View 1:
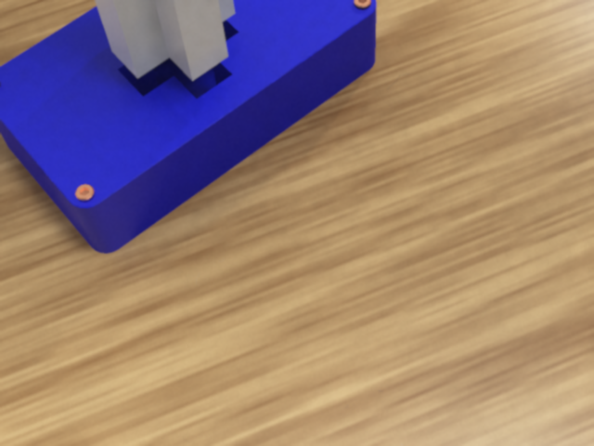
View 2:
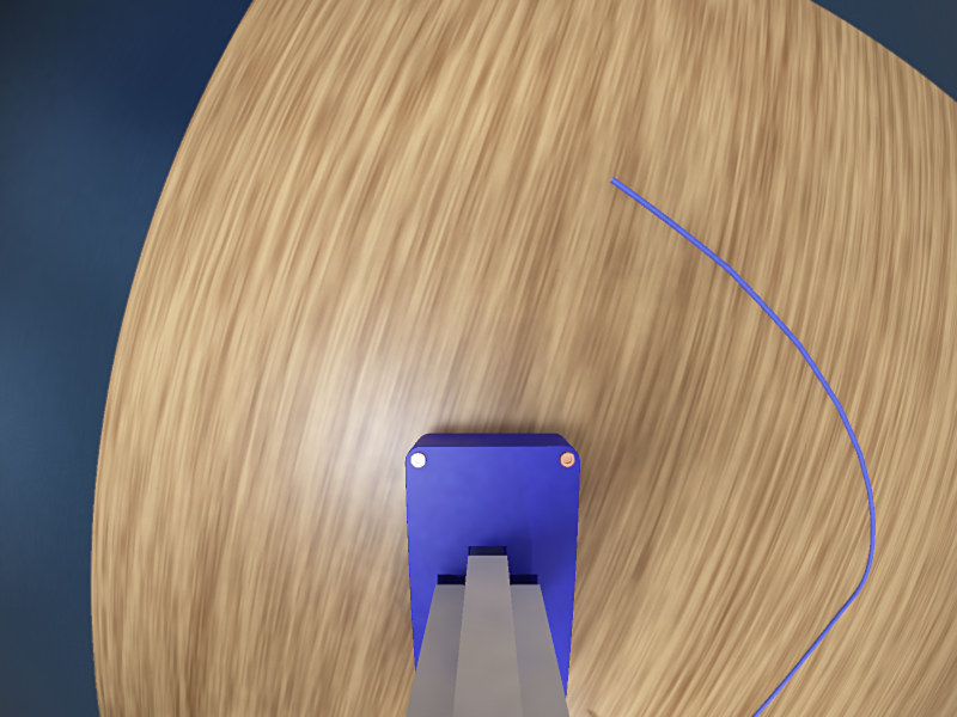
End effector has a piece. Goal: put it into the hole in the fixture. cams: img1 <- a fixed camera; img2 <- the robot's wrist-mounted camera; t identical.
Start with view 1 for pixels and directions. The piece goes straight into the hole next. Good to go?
Yes. It's lined up and straight, so push it straight in.
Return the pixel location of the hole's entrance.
[178, 50]
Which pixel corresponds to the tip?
[174, 34]
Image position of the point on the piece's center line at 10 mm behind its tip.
[169, 15]
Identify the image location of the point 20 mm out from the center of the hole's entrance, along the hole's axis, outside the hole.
[169, 12]
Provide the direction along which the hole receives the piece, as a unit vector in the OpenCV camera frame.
[0.05, 0.49, 0.87]
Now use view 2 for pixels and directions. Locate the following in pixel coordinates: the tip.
[487, 600]
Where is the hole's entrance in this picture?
[487, 590]
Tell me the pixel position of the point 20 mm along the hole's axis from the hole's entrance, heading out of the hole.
[487, 613]
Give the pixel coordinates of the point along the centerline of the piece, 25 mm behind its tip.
[487, 631]
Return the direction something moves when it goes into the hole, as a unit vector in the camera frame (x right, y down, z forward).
[0.00, 0.00, 1.00]
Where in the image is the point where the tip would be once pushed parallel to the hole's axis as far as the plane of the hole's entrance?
[487, 590]
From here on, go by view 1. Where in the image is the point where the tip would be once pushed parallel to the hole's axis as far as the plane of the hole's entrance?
[178, 50]
